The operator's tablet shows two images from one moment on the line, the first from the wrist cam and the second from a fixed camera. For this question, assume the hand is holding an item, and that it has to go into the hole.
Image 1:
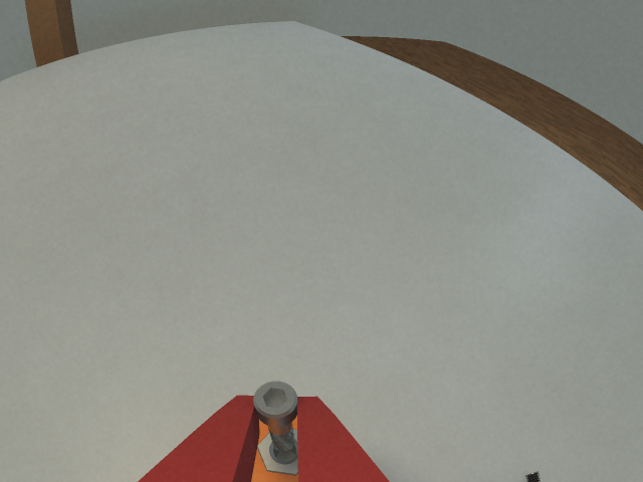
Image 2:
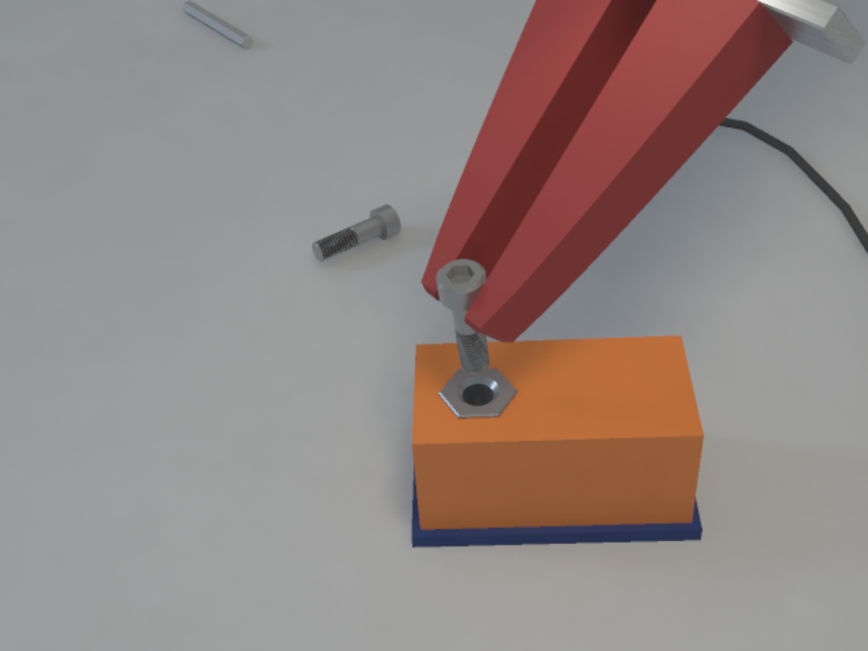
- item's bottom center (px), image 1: (283, 442)
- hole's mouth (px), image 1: (284, 449)
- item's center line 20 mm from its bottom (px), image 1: (279, 419)
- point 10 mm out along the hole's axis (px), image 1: (283, 443)
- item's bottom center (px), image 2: (475, 363)
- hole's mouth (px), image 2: (477, 390)
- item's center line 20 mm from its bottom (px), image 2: (466, 312)
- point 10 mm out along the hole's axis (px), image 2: (476, 364)
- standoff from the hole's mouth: 10 mm
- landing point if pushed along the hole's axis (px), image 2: (476, 391)
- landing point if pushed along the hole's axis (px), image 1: (284, 449)
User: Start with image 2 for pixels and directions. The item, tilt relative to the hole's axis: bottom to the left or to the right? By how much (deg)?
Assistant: right, 5°
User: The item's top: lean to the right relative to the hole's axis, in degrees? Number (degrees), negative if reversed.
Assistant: -5
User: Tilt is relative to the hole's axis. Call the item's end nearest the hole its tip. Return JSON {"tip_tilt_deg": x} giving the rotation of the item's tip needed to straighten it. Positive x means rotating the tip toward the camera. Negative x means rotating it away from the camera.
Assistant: {"tip_tilt_deg": 6}
